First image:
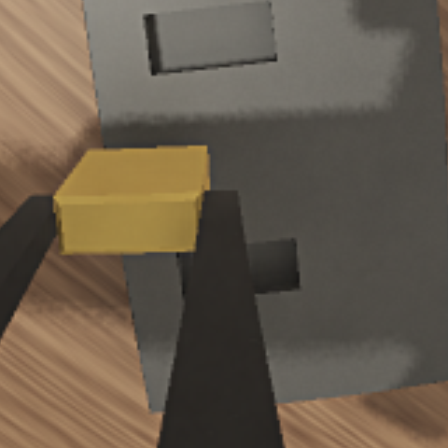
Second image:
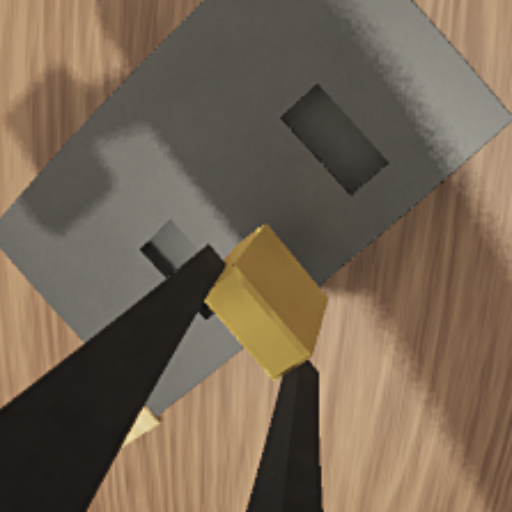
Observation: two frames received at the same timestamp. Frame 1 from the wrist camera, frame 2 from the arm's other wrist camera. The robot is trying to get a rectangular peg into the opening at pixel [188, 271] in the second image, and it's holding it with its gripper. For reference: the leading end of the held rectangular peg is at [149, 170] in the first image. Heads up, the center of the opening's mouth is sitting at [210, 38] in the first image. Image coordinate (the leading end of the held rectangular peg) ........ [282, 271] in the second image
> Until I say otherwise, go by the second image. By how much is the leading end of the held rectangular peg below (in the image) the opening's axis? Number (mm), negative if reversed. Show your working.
Leading end at [282, 271], opening at [188, 271]
Gap along the axis ≈ 13.9 mm
Pushed straight in, it lands at [288, 256]
Its miss has a component of 18.0 px toward the top of the picture
Scale that way ≈ 3.17 px/mm
Offset = 18.0 / 3.17 = 5.7 mm
Final answer: -5.7
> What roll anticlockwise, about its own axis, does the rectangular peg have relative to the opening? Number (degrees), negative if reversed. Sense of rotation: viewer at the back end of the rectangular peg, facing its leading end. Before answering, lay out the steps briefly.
Across its leading end, its midline runs from [254, 236] to [310, 305]
Matched to the opening, that would run from [251, 238] to [312, 303]
So it's rolled about 4° clockwise
Final answer: -4
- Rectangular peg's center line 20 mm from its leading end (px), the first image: [139, 197]
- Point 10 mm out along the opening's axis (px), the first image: [208, 44]
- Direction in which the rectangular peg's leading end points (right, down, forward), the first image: [0.02, -0.10, 0.99]
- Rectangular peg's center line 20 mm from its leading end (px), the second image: [268, 297]
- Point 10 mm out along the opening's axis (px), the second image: [179, 281]
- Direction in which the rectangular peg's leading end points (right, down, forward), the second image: [0.11, -0.19, 0.98]
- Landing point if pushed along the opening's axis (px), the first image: [155, 154]
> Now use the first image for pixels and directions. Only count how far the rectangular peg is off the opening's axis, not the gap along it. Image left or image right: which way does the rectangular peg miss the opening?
Image left
